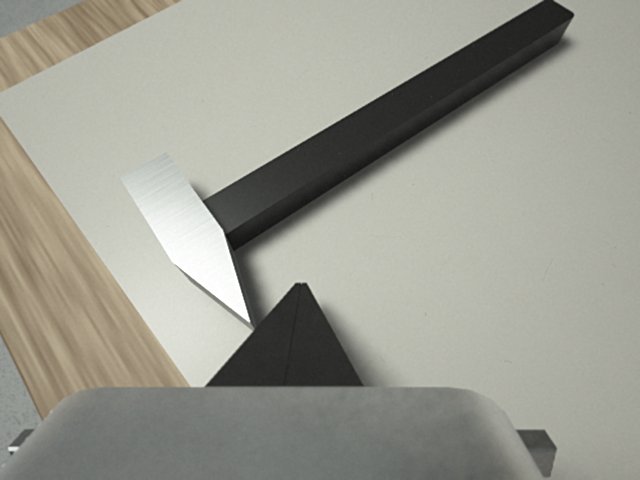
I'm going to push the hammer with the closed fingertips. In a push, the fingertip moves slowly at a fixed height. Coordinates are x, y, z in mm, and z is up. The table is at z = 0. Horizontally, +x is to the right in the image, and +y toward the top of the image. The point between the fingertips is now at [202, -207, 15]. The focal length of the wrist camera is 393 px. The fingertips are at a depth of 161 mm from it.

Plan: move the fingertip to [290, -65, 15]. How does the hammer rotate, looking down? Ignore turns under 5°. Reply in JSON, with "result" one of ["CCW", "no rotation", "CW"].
{"result": "CCW"}

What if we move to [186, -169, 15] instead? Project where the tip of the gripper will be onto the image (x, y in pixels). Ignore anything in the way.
[267, 211]
